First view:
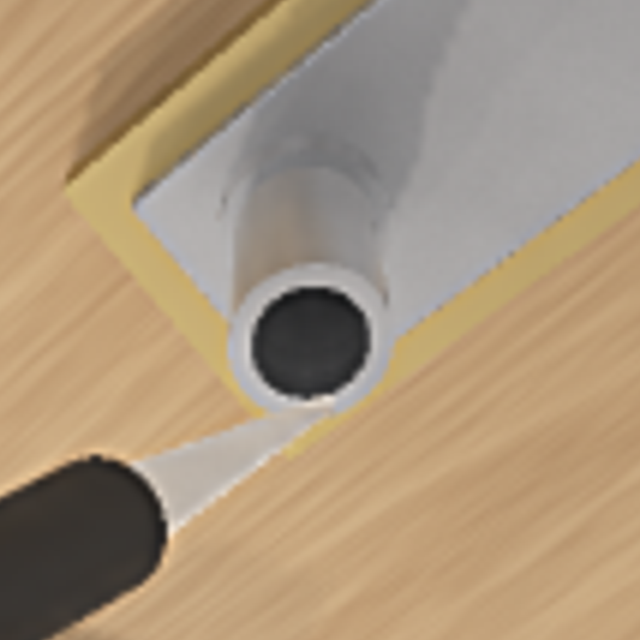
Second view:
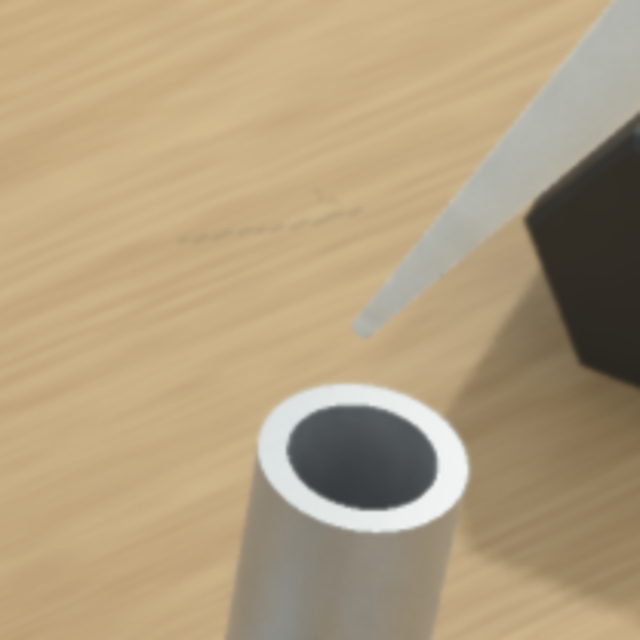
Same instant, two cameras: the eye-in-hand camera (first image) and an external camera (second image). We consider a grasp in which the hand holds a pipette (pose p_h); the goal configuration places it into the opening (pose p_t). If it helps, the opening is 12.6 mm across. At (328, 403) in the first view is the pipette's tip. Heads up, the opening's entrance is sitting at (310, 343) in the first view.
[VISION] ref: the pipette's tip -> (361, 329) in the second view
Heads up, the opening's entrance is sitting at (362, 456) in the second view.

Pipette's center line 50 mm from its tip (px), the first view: (89, 532)
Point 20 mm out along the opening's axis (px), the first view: (313, 399)
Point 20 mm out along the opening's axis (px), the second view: (397, 276)
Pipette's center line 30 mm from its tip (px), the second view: (576, 110)
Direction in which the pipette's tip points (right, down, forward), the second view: [-0.49, 0.59, 0.64]
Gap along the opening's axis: 10.9 mm
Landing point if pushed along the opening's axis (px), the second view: (343, 426)
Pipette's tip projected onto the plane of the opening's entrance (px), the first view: (326, 372)
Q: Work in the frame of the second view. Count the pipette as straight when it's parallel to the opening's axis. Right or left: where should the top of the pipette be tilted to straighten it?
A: left
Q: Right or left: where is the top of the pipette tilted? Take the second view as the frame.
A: right
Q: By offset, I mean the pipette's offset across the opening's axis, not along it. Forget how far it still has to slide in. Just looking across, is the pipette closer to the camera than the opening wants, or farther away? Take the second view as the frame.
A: farther away
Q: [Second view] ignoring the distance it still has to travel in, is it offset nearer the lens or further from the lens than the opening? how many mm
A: further from the lens, 3.1 mm
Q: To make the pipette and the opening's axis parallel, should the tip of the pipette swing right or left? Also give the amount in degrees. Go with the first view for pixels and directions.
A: Left, 25 degrees
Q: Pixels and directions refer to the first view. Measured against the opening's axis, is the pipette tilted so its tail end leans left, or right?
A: Left
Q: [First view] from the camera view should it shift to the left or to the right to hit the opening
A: to the left
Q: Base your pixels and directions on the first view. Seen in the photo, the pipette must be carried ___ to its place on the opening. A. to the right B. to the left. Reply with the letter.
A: B
